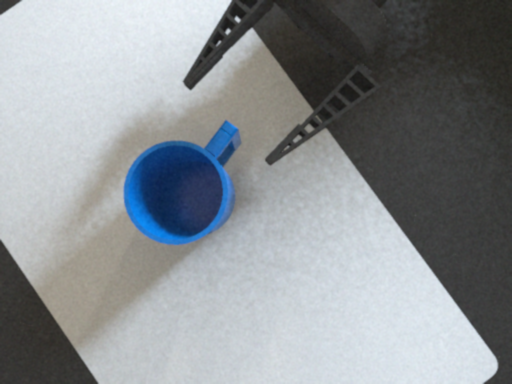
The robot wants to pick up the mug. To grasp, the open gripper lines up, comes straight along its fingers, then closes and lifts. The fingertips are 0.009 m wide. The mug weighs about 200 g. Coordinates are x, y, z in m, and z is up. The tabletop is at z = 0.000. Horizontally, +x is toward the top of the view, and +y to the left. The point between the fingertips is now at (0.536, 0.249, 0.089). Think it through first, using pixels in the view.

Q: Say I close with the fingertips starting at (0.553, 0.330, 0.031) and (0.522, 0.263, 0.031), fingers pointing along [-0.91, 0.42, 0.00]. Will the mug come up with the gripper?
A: Open fingertips: (139, 120) and (215, 155)
Their height above the table: 0.031 m
Way in: a finger hits the mug at (230, 134).
Answer: No
